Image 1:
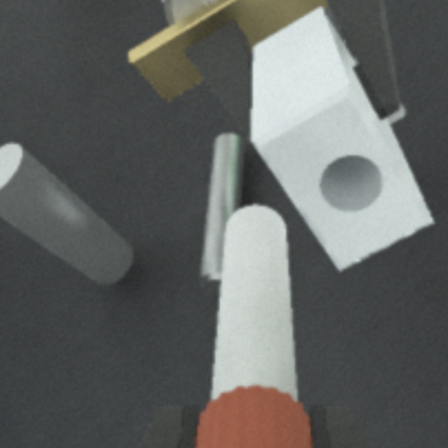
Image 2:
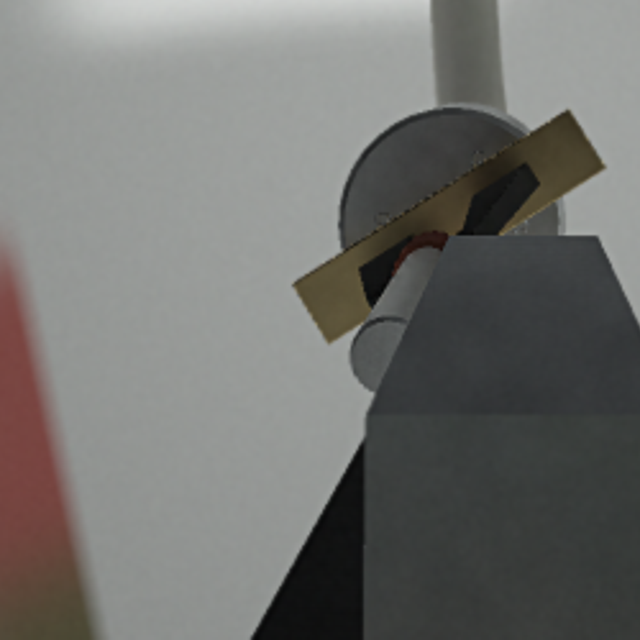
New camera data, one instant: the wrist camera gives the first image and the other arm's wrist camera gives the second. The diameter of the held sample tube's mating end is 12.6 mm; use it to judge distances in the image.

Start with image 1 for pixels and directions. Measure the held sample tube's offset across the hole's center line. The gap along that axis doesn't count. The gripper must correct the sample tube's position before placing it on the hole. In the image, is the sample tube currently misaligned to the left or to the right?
To the left
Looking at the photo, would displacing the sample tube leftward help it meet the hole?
No
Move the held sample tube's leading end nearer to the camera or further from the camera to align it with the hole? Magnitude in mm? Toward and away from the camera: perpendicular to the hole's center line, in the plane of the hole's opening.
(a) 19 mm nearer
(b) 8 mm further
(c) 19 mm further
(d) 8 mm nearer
d
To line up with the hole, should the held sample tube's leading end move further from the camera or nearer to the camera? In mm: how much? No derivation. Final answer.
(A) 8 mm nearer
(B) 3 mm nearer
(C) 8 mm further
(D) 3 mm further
A
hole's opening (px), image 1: (351,183)
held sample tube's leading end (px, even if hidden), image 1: (255,229)
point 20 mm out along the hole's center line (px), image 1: (364,234)
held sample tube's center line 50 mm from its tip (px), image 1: (254,406)
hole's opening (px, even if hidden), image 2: (531,349)
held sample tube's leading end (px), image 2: (388,358)
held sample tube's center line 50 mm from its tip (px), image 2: (425,280)
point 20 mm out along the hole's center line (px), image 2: (530,313)
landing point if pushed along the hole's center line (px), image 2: (388,358)
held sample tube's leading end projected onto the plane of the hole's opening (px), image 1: (255,229)
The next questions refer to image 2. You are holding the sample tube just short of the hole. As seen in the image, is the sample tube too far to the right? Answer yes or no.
No
